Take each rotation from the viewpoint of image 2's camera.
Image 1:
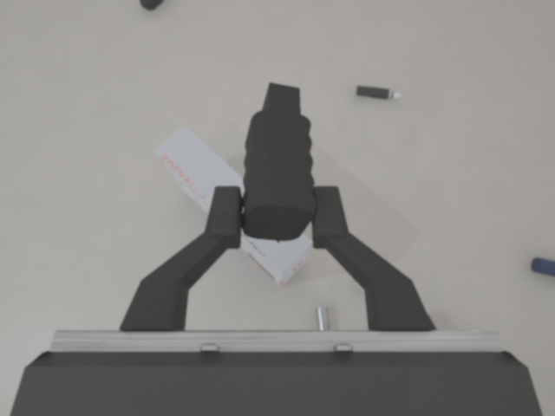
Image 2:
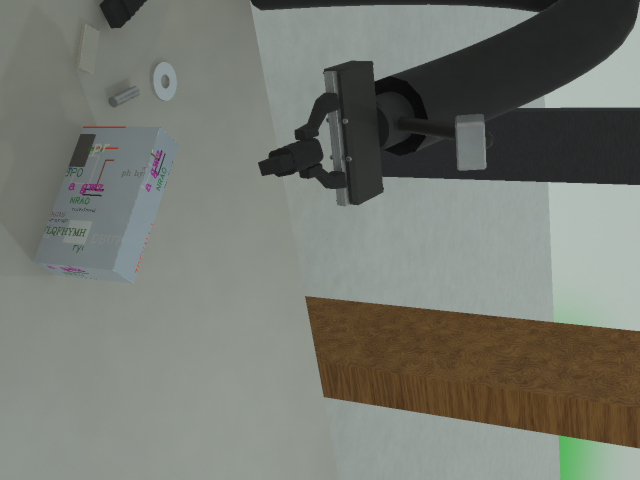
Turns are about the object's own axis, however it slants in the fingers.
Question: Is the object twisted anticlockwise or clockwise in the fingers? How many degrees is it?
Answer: Anticlockwise, 13°

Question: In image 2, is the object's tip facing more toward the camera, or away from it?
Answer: Toward
